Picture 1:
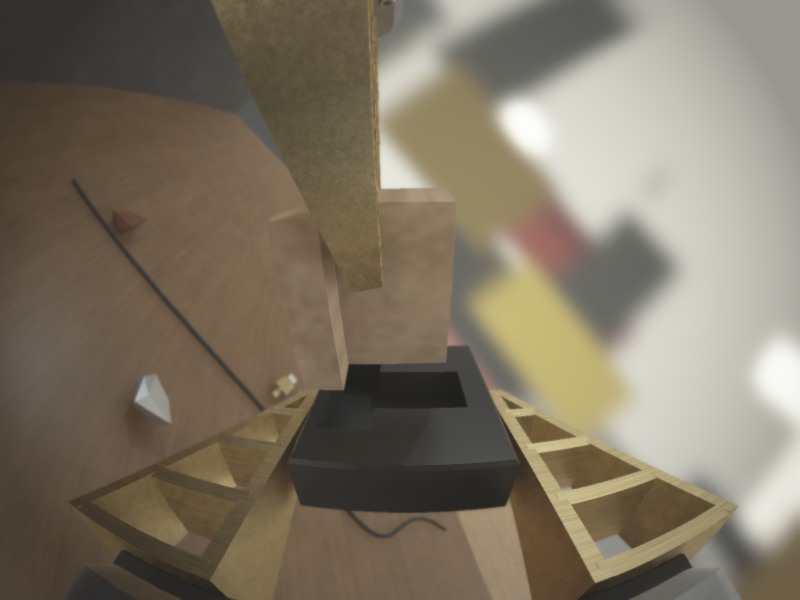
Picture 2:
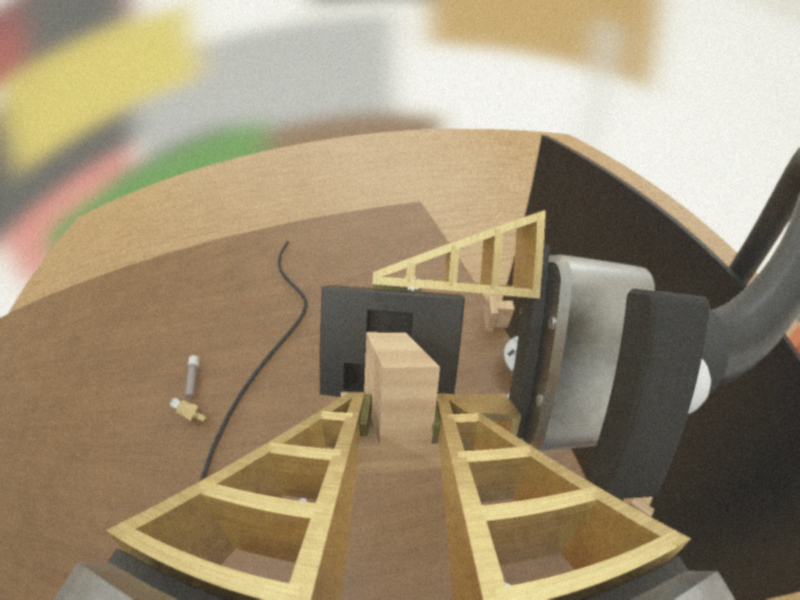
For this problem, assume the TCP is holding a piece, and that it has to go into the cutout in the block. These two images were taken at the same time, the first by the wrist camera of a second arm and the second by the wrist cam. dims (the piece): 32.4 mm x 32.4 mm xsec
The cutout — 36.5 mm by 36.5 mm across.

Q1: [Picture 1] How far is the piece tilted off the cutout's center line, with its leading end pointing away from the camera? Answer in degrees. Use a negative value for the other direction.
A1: +14

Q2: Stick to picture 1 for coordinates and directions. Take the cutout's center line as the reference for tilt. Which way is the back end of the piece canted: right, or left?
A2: It's canted left.

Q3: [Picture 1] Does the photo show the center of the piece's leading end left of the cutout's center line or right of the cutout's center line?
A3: Left
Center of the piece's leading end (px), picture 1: [380, 345]
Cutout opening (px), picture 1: [396, 388]
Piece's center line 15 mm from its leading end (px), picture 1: [376, 294]
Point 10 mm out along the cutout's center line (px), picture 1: [396, 356]
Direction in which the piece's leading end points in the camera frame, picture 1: [0.02, 0.87, 0.50]
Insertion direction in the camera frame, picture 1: [0.00, 0.96, 0.28]
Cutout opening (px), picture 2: [387, 354]
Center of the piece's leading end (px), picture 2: [384, 374]
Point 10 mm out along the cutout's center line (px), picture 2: [385, 361]
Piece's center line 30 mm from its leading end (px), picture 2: [401, 410]
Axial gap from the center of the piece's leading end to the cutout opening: 13.3 mm
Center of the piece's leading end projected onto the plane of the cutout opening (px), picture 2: [386, 364]
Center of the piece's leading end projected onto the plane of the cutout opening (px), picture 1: [381, 388]
